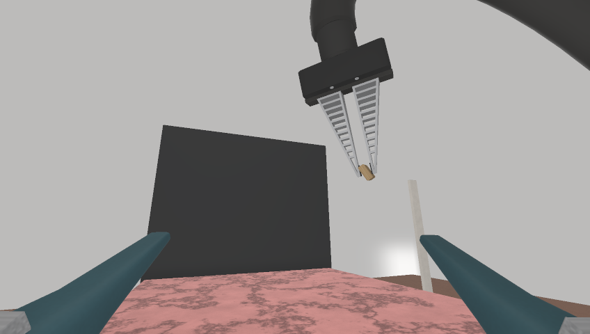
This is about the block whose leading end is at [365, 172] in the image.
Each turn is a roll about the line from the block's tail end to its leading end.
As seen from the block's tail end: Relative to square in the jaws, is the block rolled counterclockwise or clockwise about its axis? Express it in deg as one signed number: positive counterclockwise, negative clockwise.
-23
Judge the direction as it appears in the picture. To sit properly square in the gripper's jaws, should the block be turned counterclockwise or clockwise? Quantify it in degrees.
clockwise, 23 deg
